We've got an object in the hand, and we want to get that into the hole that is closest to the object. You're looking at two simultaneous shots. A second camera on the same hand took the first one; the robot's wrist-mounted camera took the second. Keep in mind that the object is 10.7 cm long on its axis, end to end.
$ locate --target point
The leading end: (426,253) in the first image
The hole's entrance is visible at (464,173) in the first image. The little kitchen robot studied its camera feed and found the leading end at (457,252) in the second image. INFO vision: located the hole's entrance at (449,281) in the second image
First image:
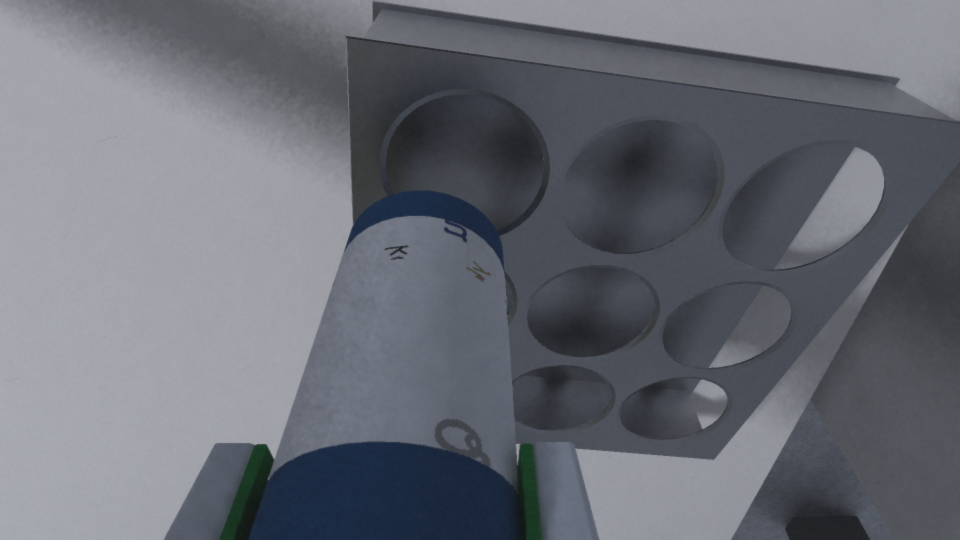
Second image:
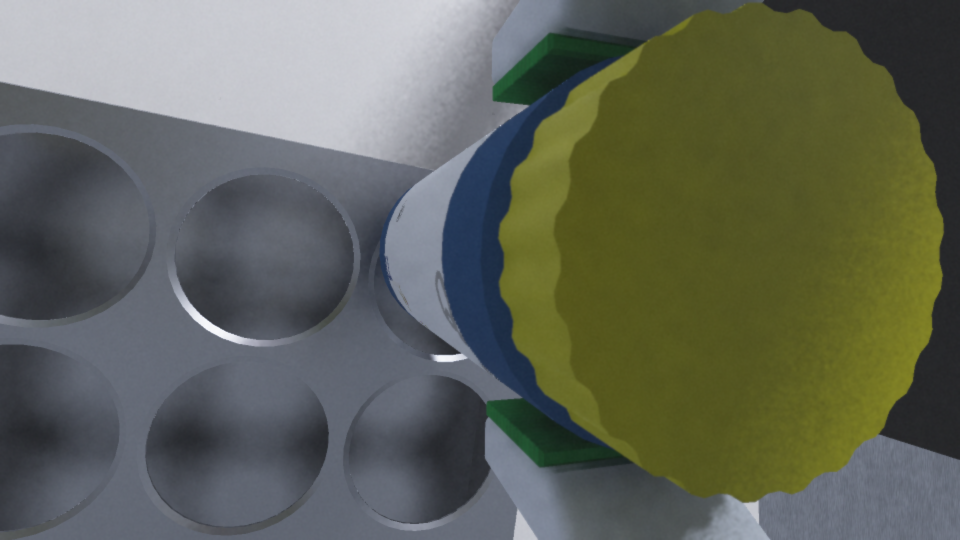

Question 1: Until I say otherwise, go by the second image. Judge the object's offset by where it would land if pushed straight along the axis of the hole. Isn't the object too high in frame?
Yes
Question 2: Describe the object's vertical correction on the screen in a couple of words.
Move it down
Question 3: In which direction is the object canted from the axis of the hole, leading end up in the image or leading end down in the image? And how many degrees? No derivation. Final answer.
up, 1°
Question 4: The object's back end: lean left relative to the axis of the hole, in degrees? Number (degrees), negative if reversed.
0
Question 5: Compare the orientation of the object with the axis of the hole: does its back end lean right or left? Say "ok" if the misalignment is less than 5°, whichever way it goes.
ok
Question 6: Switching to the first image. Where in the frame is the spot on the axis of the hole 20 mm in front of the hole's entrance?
(462,205)
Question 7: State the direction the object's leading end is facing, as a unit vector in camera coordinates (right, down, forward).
[0.00, -0.64, 0.77]
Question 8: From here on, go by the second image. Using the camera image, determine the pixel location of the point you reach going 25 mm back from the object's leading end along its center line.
(484,252)
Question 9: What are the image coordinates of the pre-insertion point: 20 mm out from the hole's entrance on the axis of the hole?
(465,284)
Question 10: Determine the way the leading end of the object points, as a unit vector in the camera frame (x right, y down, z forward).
[-0.30, -0.04, 0.95]
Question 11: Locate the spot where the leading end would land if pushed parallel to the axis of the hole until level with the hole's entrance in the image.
(431,252)
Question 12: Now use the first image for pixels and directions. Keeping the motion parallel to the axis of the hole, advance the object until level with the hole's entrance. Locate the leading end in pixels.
(435,191)
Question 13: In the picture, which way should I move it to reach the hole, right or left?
right
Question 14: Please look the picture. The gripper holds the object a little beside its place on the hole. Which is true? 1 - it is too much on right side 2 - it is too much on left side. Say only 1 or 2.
2
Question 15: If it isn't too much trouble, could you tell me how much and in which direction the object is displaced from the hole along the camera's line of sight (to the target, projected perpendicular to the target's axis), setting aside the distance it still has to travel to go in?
8.3 mm away from the camera
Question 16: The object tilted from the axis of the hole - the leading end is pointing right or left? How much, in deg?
left, 1°
